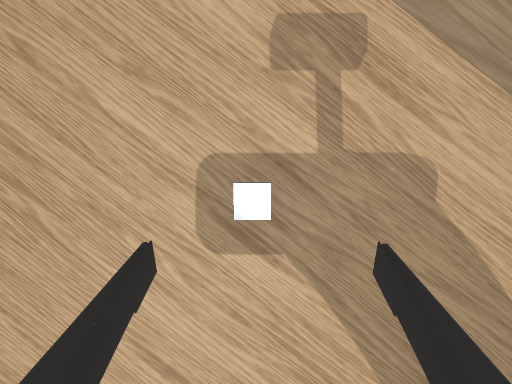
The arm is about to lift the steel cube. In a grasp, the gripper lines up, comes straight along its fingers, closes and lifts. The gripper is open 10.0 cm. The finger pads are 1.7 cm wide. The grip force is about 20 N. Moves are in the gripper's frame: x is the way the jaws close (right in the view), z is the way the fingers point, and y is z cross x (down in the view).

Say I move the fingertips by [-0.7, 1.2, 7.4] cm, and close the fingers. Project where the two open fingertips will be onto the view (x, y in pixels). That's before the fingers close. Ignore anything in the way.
[181, 207] and [326, 208]

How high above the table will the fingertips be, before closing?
2.0 cm

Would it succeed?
Yes

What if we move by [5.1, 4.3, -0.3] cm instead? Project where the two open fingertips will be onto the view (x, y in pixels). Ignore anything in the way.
[265, 331] and [468, 334]
